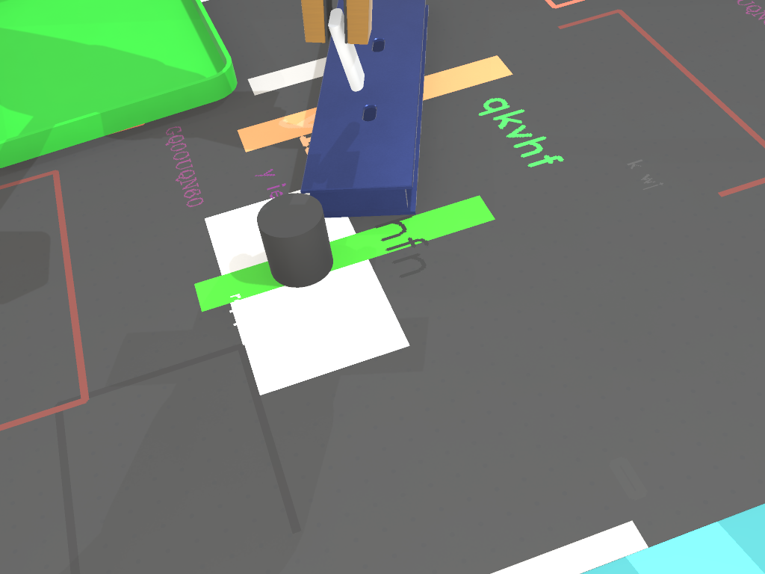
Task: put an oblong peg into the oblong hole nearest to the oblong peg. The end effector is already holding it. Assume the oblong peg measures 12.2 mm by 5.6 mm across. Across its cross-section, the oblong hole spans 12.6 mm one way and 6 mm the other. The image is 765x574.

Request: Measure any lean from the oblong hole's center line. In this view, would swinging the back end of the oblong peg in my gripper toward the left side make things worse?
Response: Yes

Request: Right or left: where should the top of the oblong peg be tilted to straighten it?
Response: right

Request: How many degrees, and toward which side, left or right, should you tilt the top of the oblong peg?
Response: 9 degrees, right

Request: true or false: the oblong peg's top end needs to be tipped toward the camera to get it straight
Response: false

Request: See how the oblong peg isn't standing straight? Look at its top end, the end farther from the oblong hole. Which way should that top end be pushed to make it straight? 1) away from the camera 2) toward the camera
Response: 1

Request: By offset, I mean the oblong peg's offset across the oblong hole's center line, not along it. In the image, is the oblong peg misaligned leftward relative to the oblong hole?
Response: Yes
